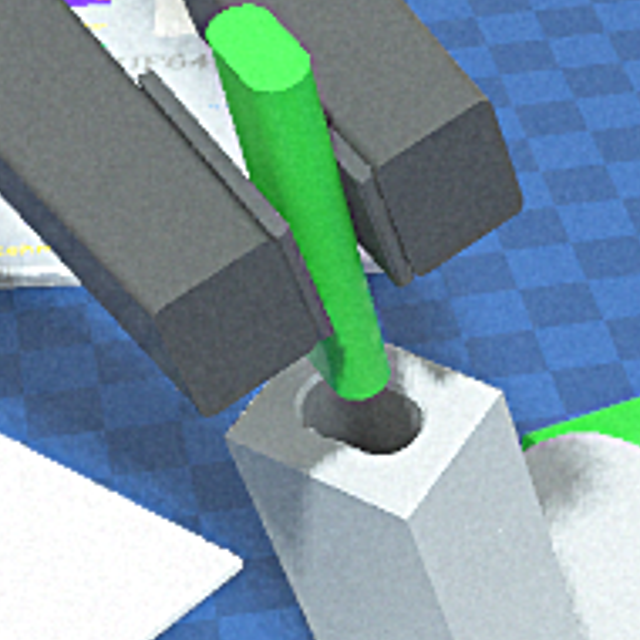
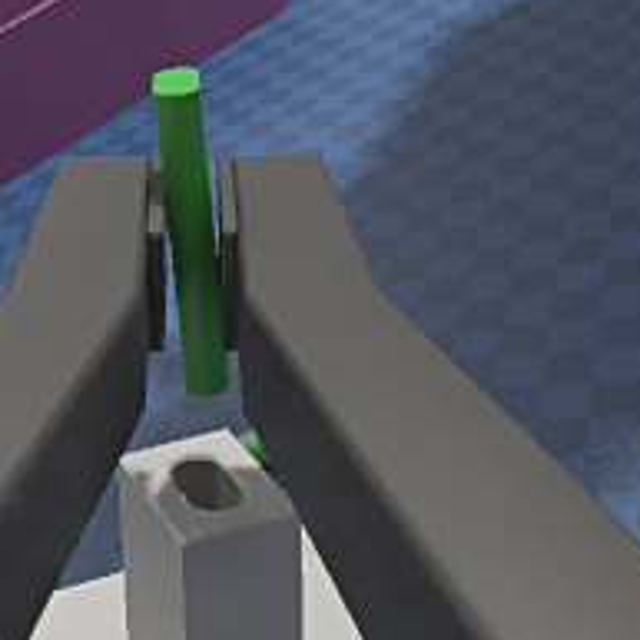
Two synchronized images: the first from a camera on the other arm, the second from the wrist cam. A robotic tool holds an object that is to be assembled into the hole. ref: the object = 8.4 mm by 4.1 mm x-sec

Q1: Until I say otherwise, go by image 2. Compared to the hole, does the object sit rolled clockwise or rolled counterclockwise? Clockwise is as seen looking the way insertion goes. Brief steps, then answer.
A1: Across its tip, its midline runs from (186, 377) to (229, 373)
Matched to the hole, that would run from (187, 380) to (227, 369)
So it's rolled about 23° clockwise
Answer: clockwise

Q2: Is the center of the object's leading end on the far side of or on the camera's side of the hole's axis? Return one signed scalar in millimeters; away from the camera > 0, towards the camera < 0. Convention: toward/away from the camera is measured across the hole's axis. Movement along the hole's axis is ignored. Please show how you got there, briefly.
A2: Image 2: tip at (207, 375), hole at (206, 480)
Image 1: tip at (343, 355), hole at (360, 410)
Let g be the gap along the axis, d the offset away from image 2's camera, and s the offset to the right in image 2
s ≈ 0.5 mm
In image 2 it looks 9.6 mm out along the axis: 0.85 g + 0.53 d = 9.6
In image 1 it looks 3.8 mm out along the axis: 0.64 g - 0.75 d - 0.2 s = 3.8
Solving: g = 9.5 mm, d = 2.9 mm
Answer: 2.9

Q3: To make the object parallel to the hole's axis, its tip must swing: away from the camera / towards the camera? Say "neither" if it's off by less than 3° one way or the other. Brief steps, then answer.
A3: If it were straight, the object would be seen about 62° from end-on
It's seen about 63° from end-on
Its back end leans 63 - 62 = 1° away from the camera, so its tip points towards the camera
Answer: neither

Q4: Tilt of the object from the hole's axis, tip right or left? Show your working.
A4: Tip at (207, 375)
20 mm back along its center line: (186, 176)
If it were straight, that would be at (201, 176)
The difference has a component of 14.4 px left
At about 11.1 px/mm, that's 14.4 / 11.1 = 1.3 mm
Its back end leans asin(1.3 / 20) = 4° that way, so its tip points right
Answer: right
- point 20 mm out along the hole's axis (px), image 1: (289, 227)
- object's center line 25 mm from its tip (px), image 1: (270, 94)
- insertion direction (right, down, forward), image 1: [0.19, 0.68, 0.70]
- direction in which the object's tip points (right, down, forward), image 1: [0.13, 0.71, 0.69]
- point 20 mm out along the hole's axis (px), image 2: (199, 286)
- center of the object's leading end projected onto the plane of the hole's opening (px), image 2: (210, 463)
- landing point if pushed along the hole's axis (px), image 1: (376, 439)
